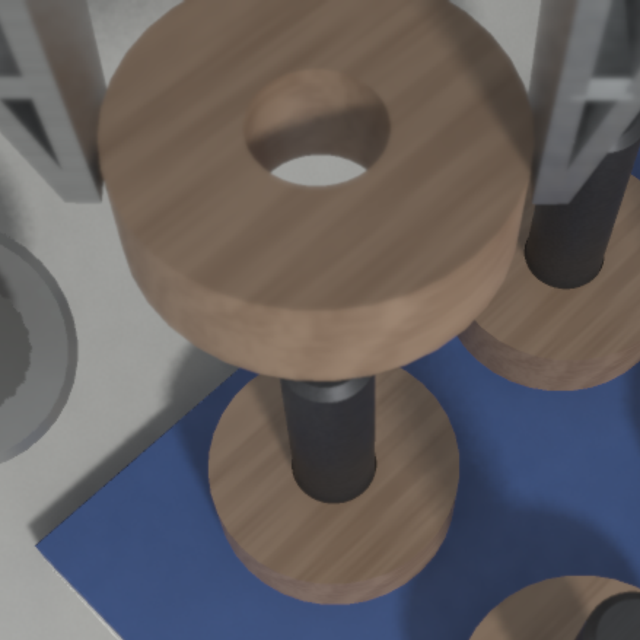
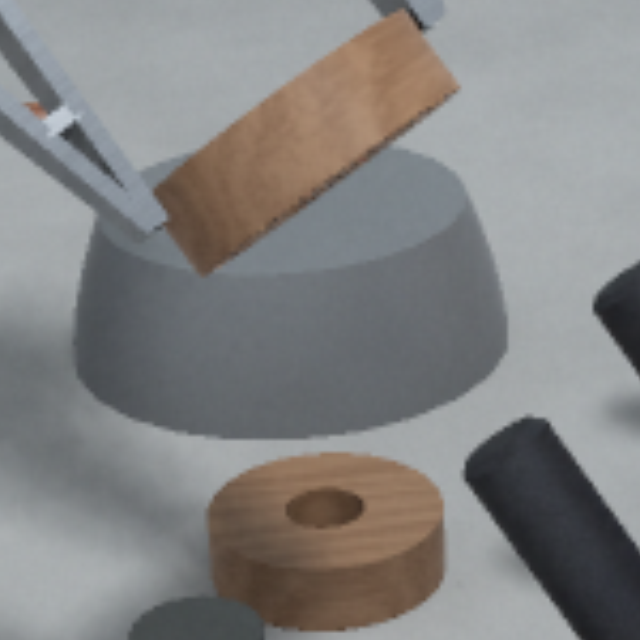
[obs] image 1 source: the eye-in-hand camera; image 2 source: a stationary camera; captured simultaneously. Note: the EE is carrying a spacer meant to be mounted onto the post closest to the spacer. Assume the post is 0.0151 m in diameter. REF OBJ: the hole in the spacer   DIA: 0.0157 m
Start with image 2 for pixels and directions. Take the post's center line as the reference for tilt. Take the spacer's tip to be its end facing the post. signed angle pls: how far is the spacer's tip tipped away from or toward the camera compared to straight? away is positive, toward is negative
-4.7°

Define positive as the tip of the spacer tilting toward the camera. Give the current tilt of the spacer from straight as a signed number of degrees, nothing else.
4.7

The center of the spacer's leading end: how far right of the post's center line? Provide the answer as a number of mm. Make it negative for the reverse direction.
+1.9

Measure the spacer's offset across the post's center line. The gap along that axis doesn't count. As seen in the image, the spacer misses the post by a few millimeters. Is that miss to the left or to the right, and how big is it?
To the right, 1.9 mm

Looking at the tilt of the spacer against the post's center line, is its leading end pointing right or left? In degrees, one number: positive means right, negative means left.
+0.4

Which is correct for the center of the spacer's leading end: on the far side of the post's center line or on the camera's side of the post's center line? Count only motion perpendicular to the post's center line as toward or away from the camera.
Camera's side

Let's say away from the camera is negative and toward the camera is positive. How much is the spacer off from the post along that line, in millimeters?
+4.2 mm
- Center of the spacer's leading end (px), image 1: (320, 208)
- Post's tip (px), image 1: (325, 352)
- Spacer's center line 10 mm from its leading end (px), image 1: (317, 151)
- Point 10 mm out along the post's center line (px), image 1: (323, 320)
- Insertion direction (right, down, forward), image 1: [-0.01, 0.32, 0.95]
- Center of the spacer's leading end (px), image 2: (330, 184)
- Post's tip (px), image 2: (498, 440)
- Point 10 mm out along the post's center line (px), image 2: (459, 386)
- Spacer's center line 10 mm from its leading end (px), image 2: (290, 128)
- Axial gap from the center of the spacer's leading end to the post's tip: 45.6 mm
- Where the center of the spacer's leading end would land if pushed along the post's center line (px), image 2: (512, 437)
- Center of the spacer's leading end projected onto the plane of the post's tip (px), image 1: (331, 379)
